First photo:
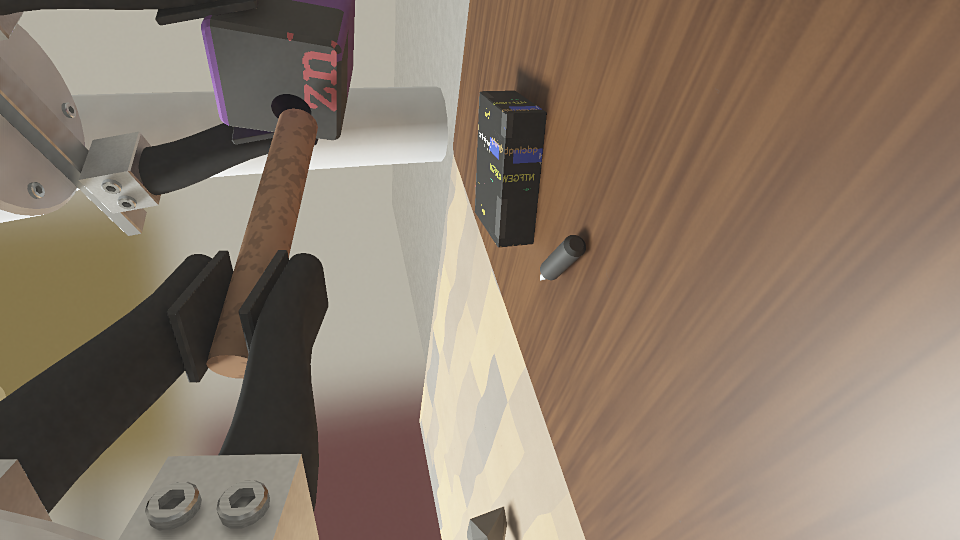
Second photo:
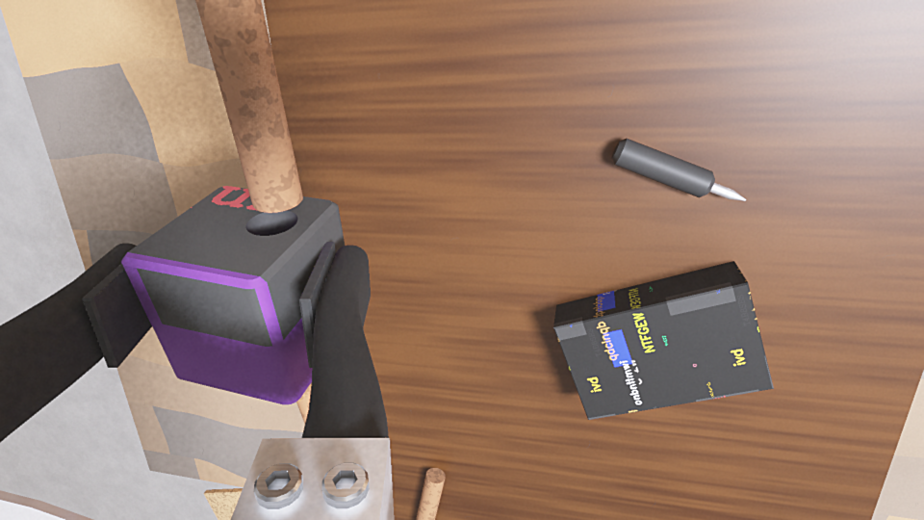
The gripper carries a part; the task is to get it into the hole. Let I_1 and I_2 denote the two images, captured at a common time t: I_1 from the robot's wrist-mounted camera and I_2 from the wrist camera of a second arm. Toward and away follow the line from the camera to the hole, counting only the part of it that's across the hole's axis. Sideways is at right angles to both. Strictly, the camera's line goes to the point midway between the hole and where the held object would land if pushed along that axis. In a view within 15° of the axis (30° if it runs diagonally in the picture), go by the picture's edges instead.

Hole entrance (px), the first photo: x=291, y=110
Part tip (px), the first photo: x=298, y=124
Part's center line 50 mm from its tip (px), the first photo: x=262, y=260
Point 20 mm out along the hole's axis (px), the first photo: x=278, y=156
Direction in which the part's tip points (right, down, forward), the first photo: [-0.03, -0.81, 0.59]
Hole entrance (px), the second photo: x=272, y=222
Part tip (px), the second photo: x=278, y=200
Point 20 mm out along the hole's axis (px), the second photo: x=250, y=139
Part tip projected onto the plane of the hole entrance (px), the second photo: x=282, y=217
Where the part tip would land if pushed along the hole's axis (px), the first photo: x=300, y=114
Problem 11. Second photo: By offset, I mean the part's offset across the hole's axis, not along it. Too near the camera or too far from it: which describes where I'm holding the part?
Too far from it.
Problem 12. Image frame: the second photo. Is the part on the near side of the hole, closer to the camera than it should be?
No
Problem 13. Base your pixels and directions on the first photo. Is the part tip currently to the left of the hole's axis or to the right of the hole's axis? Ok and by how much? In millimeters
Right, 3 mm
